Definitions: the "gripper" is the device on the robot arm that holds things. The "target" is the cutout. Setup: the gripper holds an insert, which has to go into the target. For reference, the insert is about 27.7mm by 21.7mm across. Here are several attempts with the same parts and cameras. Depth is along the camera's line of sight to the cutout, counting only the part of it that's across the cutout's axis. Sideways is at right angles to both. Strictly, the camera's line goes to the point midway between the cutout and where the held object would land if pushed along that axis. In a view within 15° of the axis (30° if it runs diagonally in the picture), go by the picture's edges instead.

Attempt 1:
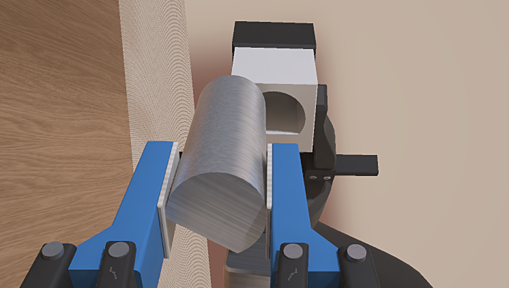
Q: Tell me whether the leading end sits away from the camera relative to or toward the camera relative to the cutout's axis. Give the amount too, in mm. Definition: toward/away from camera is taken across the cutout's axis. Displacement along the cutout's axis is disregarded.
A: 8.5 mm toward
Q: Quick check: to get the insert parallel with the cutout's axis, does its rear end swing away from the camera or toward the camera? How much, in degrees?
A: 10.5 deg away
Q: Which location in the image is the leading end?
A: [231, 106]
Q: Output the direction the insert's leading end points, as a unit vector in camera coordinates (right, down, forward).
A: [-0.05, -0.41, 0.91]

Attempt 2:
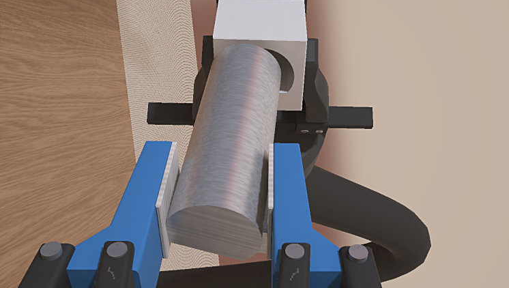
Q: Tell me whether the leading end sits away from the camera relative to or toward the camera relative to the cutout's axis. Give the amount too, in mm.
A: 3.5 mm toward
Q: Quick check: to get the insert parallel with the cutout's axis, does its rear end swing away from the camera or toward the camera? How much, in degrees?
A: 0.5 deg away
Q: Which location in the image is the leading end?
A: [246, 73]
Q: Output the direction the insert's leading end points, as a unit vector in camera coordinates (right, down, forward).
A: [0.06, -0.66, 0.74]

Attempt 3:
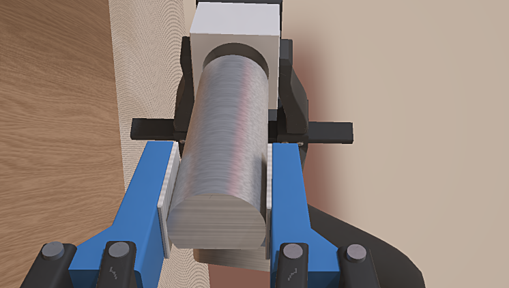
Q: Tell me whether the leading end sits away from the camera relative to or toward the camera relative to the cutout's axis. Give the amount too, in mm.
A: 0.0 mm
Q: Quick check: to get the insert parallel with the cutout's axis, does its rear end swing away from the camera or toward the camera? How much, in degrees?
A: 0.0 deg
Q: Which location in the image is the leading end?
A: [234, 85]
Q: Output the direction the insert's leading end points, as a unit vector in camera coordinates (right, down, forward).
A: [-0.02, -0.57, 0.82]

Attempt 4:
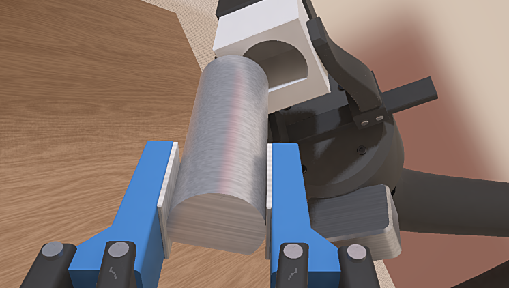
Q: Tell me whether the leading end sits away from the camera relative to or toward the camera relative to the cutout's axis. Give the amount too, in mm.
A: 6.7 mm away
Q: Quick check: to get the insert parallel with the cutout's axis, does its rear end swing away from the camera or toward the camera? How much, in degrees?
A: 0.3 deg toward
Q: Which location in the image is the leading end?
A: [234, 85]
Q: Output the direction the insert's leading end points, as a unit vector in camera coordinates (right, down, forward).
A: [-0.02, -0.57, 0.82]

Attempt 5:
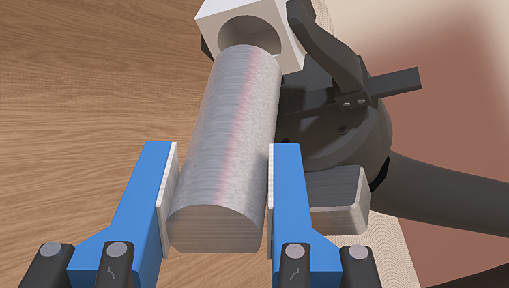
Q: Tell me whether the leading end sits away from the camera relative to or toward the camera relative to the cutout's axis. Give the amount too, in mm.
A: 0.2 mm away
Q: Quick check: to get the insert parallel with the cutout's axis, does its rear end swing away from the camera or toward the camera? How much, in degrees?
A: 2.9 deg toward
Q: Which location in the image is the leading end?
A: [246, 74]
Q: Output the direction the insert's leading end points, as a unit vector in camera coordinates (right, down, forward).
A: [0.06, -0.66, 0.75]

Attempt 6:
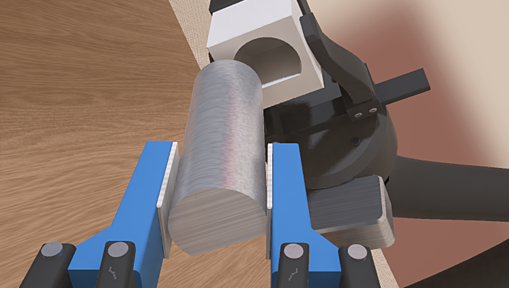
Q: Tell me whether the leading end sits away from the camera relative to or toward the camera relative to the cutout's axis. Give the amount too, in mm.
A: 9.1 mm away
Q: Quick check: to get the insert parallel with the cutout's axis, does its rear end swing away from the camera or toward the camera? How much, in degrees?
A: 4.2 deg away
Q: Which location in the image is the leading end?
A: [228, 90]
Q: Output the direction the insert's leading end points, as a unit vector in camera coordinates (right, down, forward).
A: [-0.06, -0.54, 0.84]

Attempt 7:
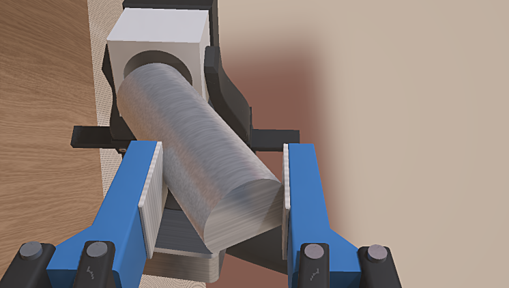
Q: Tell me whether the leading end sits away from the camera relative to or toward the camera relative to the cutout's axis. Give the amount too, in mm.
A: 0.1 mm away
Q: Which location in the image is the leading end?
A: [152, 95]
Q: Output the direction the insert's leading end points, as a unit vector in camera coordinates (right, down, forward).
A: [-0.53, -0.49, 0.69]

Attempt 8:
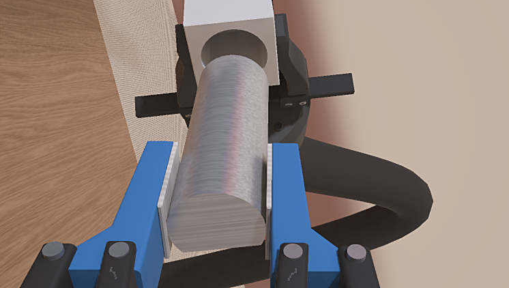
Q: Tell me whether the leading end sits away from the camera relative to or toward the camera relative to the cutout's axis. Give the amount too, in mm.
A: 2.7 mm away
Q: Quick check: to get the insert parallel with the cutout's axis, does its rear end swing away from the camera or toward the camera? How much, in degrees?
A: 9.5 deg away
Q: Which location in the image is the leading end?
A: [234, 85]
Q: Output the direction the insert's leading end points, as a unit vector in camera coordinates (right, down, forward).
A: [-0.02, -0.57, 0.82]
